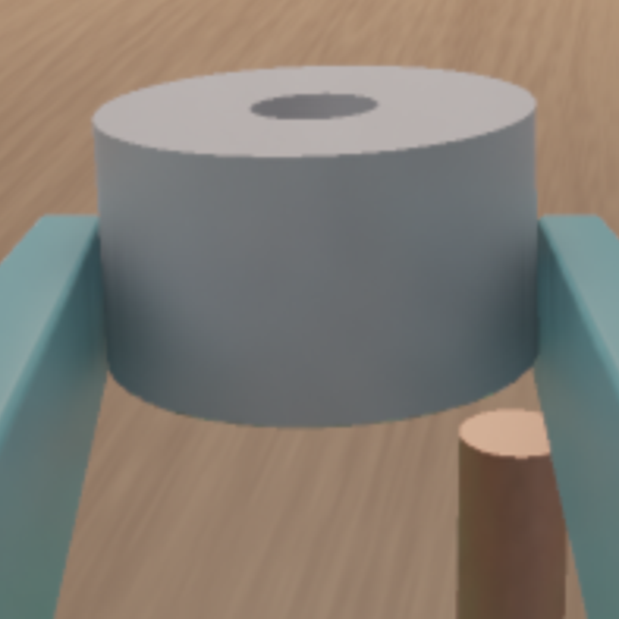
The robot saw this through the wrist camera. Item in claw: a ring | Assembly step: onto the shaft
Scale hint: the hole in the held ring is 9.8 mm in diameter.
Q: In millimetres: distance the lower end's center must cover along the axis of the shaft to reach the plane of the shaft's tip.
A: 9.9 mm
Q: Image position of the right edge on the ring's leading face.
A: (538, 349)
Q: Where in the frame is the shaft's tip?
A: (515, 432)
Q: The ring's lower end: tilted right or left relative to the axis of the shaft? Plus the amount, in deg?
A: 2° right
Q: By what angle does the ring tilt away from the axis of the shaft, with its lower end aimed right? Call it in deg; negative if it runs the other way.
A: 2
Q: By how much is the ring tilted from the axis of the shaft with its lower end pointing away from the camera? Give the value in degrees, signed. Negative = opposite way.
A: -3
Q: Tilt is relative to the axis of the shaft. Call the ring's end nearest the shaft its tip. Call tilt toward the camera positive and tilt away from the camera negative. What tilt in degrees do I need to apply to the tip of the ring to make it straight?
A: -3°
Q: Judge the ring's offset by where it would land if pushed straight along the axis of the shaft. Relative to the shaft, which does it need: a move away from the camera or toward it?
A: away
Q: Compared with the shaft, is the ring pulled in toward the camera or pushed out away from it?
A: Pulled in
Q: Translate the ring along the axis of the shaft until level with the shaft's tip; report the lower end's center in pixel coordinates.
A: (323, 469)
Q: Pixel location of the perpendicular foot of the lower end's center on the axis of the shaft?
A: (518, 320)
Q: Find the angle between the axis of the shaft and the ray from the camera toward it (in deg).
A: 66
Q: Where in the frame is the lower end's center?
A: (323, 352)
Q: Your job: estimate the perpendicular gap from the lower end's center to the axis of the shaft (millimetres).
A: 17.2
